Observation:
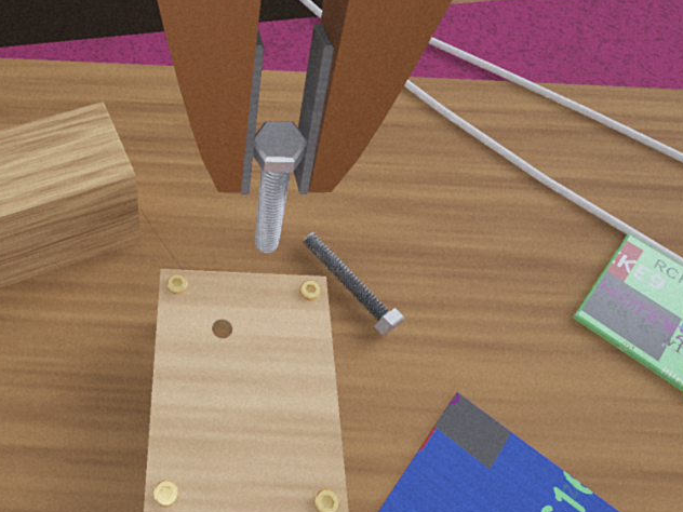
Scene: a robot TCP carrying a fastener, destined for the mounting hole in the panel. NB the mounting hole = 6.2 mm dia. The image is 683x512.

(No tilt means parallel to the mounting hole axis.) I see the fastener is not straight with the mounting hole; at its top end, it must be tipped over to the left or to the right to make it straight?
It must be tipped to the right.
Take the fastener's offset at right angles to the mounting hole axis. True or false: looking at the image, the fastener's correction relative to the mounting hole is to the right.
False
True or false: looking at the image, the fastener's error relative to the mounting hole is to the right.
True
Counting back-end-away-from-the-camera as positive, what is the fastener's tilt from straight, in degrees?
-4 degrees
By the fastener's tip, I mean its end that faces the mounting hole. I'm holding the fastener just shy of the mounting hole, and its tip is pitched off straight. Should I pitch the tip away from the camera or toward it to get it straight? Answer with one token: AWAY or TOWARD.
TOWARD
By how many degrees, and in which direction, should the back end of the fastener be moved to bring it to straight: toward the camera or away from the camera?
4°, away from the camera
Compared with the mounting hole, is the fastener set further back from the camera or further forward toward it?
Further back
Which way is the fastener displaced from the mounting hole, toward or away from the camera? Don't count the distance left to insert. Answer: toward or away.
away
